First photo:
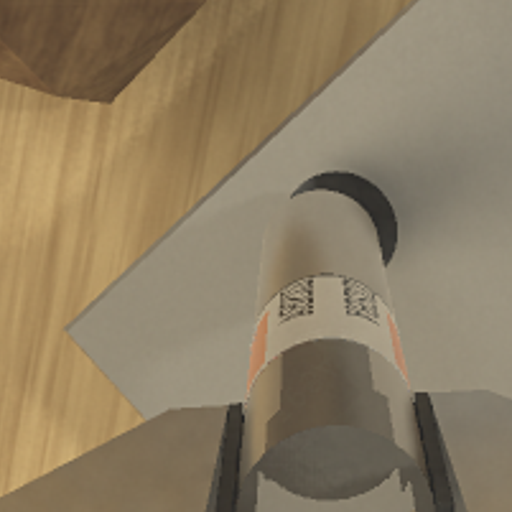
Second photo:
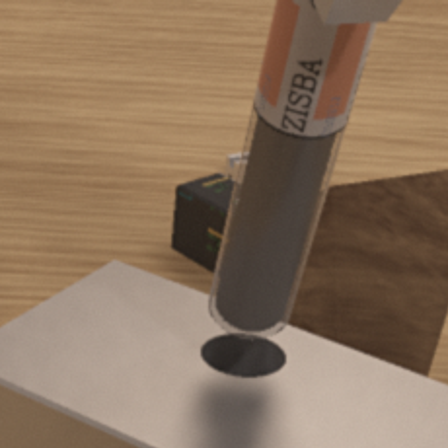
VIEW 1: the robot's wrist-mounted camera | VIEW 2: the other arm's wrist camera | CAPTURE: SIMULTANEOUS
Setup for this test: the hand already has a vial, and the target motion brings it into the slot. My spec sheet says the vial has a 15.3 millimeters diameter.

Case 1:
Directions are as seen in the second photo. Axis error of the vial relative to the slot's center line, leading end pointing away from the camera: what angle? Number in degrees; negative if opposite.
+15
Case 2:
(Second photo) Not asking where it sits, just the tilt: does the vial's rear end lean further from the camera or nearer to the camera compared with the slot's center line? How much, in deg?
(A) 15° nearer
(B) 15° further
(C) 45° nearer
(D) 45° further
A
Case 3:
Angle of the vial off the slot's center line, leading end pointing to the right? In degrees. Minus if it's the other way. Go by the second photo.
-6
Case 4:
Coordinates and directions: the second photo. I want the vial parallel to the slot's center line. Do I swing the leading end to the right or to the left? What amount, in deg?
6° right
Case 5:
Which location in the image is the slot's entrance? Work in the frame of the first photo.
[339, 229]
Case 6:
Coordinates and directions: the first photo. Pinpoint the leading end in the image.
[320, 245]
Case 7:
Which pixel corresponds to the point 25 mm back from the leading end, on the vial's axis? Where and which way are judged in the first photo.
[323, 295]
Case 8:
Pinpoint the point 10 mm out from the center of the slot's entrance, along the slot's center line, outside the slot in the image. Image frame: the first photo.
[320, 247]
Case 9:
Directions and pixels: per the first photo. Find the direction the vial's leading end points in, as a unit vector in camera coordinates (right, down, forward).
[-0.05, -0.17, 0.98]
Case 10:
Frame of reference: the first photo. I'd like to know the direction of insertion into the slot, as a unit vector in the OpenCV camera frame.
[0.22, -0.18, 0.96]
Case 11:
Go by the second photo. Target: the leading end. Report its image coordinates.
[247, 312]
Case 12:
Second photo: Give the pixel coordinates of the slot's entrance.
[243, 354]
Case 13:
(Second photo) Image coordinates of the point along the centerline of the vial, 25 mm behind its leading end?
[275, 206]
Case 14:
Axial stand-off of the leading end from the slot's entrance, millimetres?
8.8 mm
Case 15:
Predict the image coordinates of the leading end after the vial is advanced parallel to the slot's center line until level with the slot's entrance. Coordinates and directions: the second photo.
[242, 353]
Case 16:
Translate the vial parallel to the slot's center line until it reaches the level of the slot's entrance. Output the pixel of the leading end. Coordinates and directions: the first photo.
[337, 229]
